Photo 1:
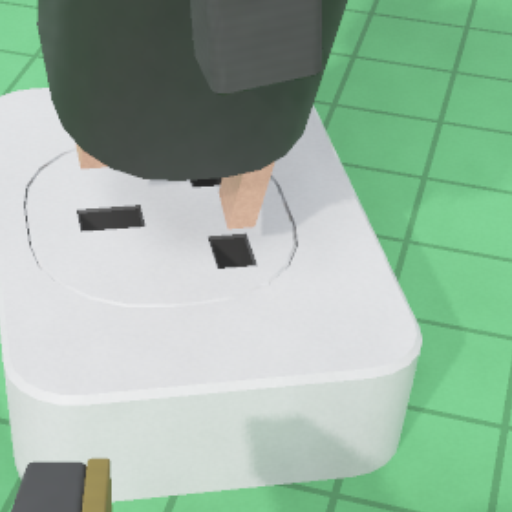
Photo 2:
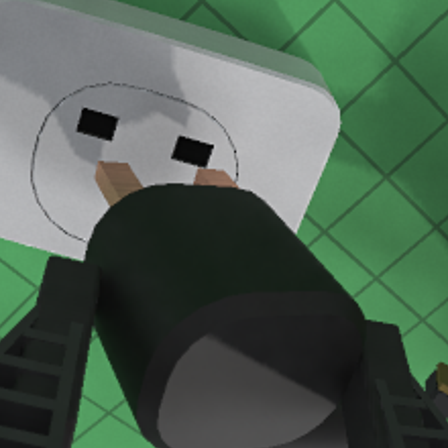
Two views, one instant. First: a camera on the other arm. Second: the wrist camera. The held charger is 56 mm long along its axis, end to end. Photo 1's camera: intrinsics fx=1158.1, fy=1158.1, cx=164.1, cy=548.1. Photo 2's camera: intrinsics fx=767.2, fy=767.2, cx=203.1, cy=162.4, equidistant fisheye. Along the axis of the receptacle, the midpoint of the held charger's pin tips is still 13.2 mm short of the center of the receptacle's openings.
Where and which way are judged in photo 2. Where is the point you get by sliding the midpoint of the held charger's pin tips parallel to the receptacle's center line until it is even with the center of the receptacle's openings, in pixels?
(152,185)

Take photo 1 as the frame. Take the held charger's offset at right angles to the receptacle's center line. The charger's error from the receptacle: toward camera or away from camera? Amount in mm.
Toward camera, 5 mm.

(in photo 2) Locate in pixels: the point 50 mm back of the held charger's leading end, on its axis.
(247,364)

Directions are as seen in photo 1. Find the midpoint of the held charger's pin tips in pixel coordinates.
(156,154)

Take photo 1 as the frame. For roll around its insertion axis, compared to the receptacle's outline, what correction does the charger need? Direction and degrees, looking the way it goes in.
Clockwise 3°

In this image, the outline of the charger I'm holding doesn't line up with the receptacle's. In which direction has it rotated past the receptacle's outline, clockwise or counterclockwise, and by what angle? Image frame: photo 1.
Counterclockwise, 3°.

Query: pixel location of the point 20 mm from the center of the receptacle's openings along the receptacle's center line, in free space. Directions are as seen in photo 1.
(160,92)

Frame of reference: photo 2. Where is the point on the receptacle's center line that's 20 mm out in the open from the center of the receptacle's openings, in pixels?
(127,217)

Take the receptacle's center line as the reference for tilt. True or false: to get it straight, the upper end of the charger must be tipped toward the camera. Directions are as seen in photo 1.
False

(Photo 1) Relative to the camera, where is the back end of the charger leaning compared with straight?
Toward the camera

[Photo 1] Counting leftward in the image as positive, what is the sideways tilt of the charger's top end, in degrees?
-6°

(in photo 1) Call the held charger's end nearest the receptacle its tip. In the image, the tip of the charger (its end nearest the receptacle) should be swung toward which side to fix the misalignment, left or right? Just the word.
right

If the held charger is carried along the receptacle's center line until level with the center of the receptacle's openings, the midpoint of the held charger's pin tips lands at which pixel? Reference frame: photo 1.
(155,232)

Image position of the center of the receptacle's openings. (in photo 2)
(133,175)

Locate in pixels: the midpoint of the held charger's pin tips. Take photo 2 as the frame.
(150,213)

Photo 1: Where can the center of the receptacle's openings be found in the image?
(158,214)

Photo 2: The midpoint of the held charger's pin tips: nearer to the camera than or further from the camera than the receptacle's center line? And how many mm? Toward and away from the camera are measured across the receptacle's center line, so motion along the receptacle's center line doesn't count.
further, 2 mm

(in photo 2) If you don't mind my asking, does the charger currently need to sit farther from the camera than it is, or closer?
closer

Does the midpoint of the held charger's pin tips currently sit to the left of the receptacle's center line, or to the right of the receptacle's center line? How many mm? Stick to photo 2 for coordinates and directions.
right, 5 mm
